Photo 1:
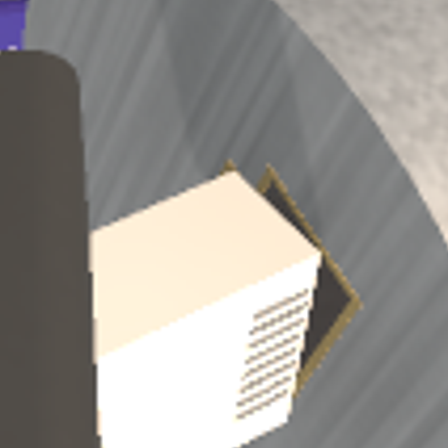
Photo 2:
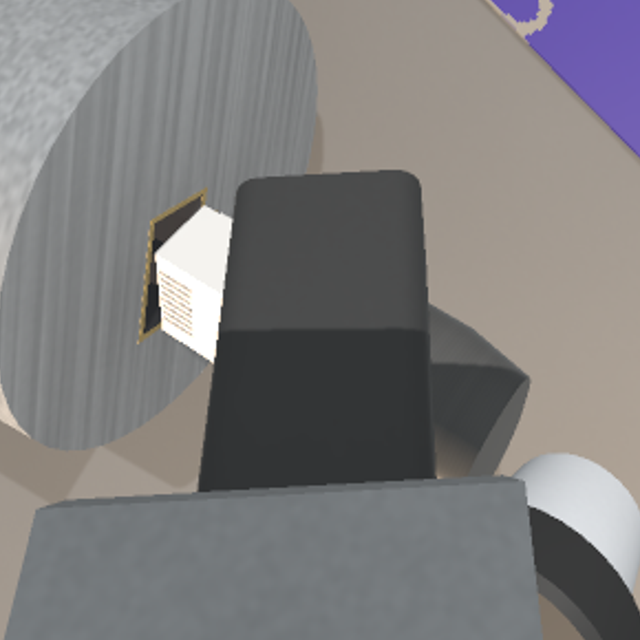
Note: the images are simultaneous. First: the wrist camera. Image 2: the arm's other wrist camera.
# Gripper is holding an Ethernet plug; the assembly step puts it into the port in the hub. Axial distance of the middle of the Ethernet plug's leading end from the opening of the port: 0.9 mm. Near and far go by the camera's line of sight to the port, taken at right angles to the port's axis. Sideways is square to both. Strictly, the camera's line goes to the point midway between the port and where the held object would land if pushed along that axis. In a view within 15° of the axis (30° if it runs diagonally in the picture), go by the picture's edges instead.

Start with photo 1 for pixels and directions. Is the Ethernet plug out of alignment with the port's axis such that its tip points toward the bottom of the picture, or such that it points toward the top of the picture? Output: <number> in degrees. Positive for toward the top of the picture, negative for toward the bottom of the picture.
-2
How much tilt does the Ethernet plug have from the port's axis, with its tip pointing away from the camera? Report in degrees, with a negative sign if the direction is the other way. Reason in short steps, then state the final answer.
If it were straight, the Ethernet plug would be seen about 65° from end-on
It's seen about 59° from end-on
Its rear end leans 65 - 59 = 6° nearer to the camera, so its tip points further from the camera
So: 6
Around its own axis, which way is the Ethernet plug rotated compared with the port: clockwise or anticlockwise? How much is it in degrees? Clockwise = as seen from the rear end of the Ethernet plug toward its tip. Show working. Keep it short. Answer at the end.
Across its tip, its midline runs from (209, 240) to (321, 352)
Matched to the port, that would run from (217, 221) to (313, 370)
So it's rolled about 21° anticlockwise
So: 21° anticlockwise
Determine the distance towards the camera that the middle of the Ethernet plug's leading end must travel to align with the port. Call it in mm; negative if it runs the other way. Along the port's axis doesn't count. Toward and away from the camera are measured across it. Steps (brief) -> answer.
Photo 1: tip at (264, 294), port at (279, 288)
Photo 2: tip at (181, 267), port at (172, 264)
Let g be the gap along the axis, d the offset away from photo 1's camera, and s the offset downward in photo 1
s ≈ -0.1 mm
In photo 1 it looks 0.8 mm out along the axis: 0.91 g + 0.42 d = 0.8
In photo 2 it looks -0.1 mm across the axis (down is positive): -0.9 d + 0.43 s = -0.1
Solving: g = 0.8 mm, d = 0.1 mm
So: 0.1
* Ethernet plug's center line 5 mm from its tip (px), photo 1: (185, 332)
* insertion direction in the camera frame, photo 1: [0.84, -0.32, 0.44]
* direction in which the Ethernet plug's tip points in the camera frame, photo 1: [0.81, -0.25, 0.53]
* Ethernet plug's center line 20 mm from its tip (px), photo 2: (362, 379)
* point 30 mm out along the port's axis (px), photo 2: (463, 403)
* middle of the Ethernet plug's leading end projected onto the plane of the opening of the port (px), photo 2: (173, 263)
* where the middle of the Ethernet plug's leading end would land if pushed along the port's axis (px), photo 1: (278, 287)
